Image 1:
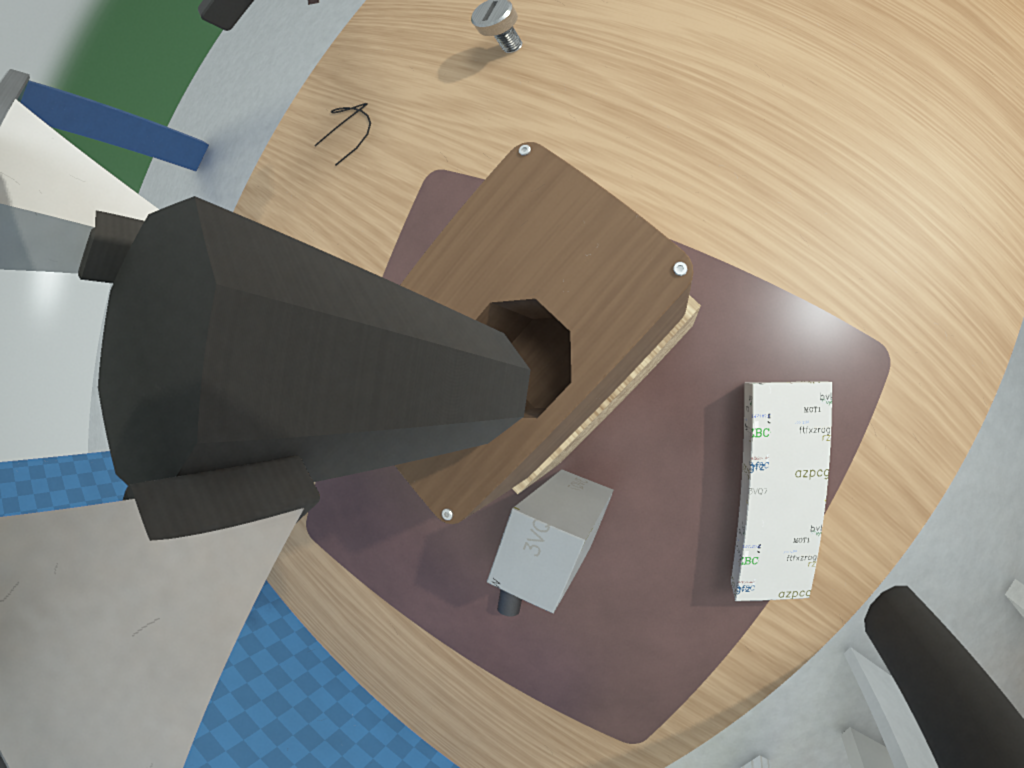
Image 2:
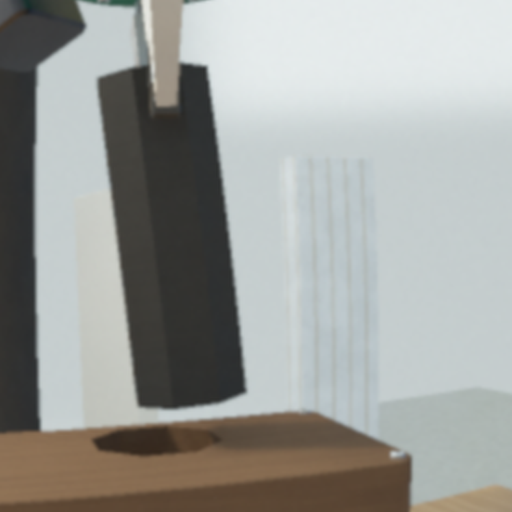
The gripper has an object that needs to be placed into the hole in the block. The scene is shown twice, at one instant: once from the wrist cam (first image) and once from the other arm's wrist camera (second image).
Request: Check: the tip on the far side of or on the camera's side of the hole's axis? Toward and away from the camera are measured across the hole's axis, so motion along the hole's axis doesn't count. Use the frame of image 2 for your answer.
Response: Far side
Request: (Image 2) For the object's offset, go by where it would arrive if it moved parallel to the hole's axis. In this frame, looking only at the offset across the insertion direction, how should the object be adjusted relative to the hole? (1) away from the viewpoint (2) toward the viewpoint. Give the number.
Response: 2
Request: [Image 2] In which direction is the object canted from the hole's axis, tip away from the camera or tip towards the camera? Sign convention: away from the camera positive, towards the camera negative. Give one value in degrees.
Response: 1
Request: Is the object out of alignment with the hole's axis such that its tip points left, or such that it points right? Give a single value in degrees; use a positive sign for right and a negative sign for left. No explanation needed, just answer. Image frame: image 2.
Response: 5
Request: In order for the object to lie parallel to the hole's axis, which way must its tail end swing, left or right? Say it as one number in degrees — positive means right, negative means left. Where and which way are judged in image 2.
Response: 5
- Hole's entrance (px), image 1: (513, 358)
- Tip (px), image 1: (474, 385)
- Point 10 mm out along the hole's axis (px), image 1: (502, 357)
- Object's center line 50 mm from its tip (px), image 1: (383, 375)
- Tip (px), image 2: (190, 396)
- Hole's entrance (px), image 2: (156, 440)
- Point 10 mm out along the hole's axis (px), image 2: (155, 409)
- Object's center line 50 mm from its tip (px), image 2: (172, 242)
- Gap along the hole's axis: 13 mm
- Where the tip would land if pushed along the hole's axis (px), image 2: (191, 436)
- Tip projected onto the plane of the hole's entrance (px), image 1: (491, 384)
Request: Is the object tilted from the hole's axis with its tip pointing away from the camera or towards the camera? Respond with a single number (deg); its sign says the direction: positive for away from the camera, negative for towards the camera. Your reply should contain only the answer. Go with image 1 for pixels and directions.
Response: 3
